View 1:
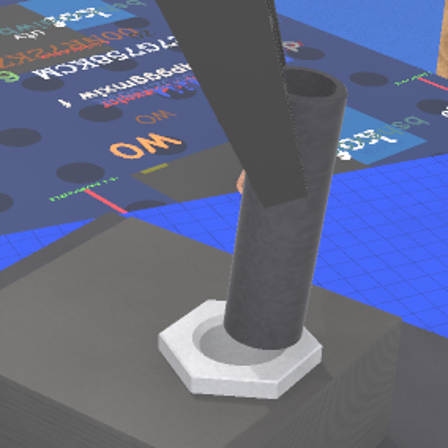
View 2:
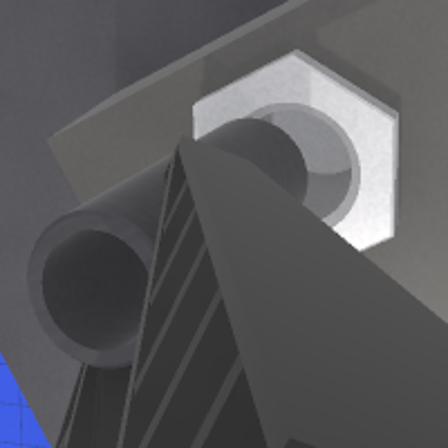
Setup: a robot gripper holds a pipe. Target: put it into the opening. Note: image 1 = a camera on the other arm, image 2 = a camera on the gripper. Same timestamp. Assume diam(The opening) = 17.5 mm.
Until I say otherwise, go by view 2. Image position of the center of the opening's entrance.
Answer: (290, 170)

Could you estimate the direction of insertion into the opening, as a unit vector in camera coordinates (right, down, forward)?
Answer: [0.31, -0.11, 0.94]

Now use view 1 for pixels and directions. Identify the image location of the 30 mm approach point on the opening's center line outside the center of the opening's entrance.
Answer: (246, 211)

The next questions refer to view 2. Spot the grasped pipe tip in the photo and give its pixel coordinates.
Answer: (251, 175)

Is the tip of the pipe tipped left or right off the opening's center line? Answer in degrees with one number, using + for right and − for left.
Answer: 4

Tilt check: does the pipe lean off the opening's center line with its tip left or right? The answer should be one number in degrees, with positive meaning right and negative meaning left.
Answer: 4

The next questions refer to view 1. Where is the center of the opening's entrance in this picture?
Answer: (240, 338)

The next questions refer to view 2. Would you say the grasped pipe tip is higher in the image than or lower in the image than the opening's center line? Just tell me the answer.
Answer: lower

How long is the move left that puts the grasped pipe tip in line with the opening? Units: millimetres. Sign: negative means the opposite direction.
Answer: -5.7

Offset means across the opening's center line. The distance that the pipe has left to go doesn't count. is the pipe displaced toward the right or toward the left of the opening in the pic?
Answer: toward the left

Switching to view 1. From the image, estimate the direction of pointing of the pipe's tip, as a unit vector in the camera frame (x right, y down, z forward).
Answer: [-0.16, 0.82, 0.55]

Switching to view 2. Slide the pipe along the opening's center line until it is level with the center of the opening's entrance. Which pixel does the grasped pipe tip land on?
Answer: (253, 173)

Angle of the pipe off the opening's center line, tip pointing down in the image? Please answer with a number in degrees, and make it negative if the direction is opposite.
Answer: 4

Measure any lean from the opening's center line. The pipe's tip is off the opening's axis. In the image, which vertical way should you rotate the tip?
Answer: Up

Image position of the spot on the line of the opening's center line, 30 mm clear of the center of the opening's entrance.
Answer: (244, 238)

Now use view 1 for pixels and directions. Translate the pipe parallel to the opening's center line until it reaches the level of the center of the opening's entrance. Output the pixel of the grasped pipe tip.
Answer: (262, 330)

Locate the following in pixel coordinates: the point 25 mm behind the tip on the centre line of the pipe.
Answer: (280, 224)

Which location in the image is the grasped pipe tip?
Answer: (263, 326)

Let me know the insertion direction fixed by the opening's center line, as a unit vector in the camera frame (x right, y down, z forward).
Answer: [-0.07, 0.84, 0.54]

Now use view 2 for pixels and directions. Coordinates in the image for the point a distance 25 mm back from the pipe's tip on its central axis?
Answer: (194, 217)

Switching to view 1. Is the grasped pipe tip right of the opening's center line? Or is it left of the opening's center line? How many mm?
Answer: 4.6 mm right

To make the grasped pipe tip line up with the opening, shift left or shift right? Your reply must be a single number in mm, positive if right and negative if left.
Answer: -4.6
